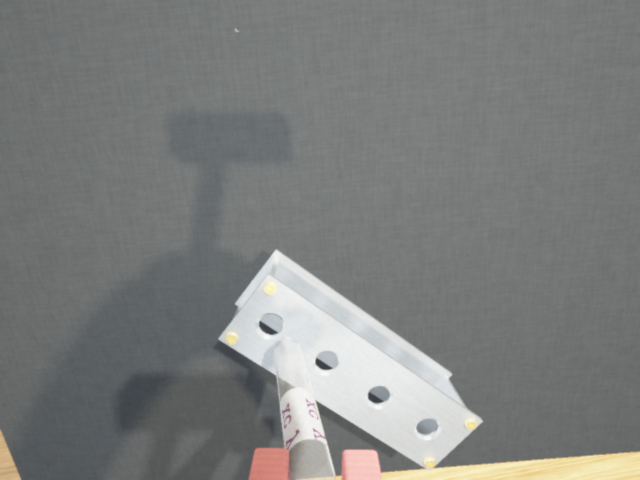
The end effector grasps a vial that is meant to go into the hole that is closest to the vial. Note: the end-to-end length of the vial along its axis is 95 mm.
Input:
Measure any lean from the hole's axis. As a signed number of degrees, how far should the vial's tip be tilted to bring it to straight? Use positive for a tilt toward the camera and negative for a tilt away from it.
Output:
+5°
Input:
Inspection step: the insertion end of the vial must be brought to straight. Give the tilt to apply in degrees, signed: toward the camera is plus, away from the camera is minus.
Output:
5°
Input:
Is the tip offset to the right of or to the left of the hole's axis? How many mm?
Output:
Right, 8.7 mm
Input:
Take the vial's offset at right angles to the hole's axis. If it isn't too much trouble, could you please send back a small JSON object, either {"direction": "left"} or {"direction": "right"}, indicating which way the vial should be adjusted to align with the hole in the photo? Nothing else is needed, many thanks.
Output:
{"direction": "left"}
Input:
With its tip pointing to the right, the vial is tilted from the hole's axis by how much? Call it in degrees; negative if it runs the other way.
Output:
-8
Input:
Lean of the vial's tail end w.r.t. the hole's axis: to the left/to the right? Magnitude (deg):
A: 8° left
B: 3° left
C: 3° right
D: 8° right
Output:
D
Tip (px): [285, 339]
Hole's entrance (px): [270, 326]
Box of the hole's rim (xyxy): [258, 315, 283, 337]
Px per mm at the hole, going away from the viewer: 1.6
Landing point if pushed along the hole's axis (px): [286, 326]
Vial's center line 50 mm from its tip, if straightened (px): [276, 416]
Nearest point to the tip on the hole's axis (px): [267, 339]
